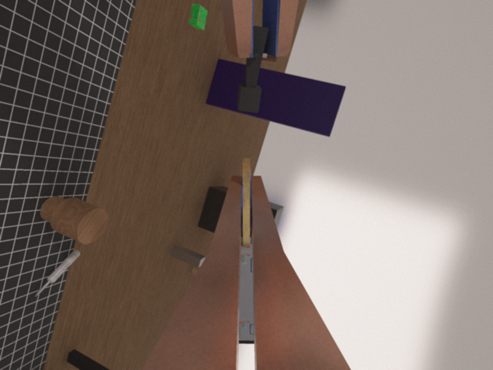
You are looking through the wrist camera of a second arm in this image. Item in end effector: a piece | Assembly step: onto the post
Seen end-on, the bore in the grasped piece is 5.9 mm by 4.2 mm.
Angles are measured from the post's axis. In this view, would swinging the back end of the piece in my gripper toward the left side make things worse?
No
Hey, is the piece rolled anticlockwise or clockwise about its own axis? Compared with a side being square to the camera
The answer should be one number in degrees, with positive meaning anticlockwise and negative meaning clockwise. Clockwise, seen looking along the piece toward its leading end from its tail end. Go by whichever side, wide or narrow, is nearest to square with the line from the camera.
4
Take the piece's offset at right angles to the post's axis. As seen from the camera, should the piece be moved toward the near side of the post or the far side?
far
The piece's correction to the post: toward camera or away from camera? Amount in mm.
Away from camera, 5.4 mm.
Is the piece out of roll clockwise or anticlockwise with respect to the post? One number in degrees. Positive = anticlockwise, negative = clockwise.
4
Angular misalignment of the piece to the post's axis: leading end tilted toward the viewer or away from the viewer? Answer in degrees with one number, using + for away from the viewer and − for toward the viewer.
-2
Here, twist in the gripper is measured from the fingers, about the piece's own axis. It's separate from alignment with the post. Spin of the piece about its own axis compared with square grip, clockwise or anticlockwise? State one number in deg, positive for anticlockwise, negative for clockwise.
-16
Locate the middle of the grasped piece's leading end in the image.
(247, 109)
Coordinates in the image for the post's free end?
(246, 160)
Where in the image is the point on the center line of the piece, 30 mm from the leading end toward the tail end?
(257, 32)
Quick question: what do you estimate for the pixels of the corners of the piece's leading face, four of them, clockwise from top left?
(237, 105), (256, 107), (258, 113), (237, 110)
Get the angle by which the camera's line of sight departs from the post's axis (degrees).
65 degrees
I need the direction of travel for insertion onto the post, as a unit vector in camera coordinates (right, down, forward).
[0.00, 0.87, 0.49]
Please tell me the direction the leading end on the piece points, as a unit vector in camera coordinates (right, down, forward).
[-0.13, 0.88, 0.45]
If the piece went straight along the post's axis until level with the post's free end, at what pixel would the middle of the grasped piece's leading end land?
(247, 165)
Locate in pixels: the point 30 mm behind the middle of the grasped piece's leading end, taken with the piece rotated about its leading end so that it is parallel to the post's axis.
(247, 32)
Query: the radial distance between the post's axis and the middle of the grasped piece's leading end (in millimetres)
5.4 mm
